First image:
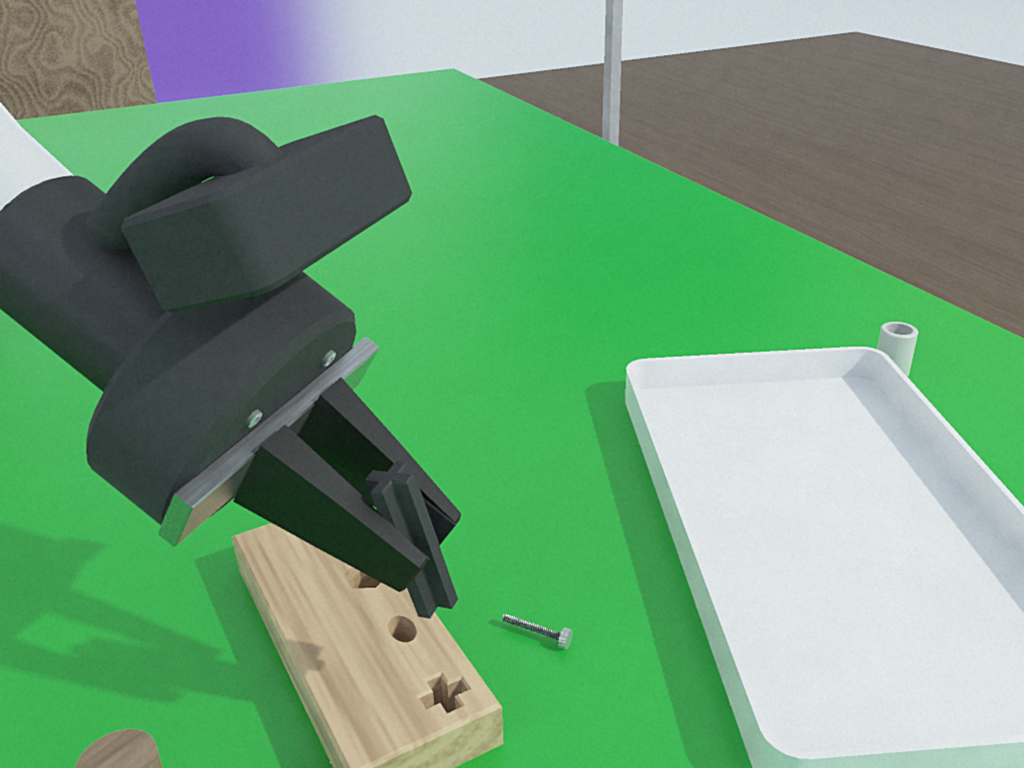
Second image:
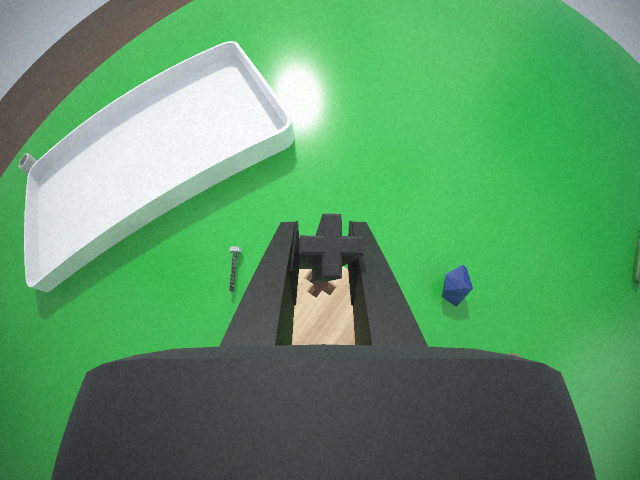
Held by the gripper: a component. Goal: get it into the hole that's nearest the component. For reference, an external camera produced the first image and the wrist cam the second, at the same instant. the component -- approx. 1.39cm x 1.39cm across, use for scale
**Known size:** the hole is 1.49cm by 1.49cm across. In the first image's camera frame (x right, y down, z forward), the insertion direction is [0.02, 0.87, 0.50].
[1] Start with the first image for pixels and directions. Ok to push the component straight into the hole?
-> Not yet. Swing the component's rear end 12° to the right, pivoting on its tip. Twist it 35° clockwise, as seen from its rear end. Then push it straight in.
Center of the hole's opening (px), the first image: (443, 692)
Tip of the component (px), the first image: (435, 602)
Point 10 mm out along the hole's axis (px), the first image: (441, 669)
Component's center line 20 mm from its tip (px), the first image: (417, 552)
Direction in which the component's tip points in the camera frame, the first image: [0.22, 0.83, 0.51]
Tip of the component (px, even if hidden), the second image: (317, 263)
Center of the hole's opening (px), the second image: (320, 282)
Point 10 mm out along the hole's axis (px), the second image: (320, 278)
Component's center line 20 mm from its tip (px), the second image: (321, 258)
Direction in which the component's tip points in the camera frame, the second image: [-0.08, 0.16, 0.98]
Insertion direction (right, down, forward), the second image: [0.02, 0.33, 0.94]
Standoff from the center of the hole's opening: 38.3 mm
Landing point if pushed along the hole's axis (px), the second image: (320, 282)
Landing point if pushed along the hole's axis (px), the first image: (443, 692)
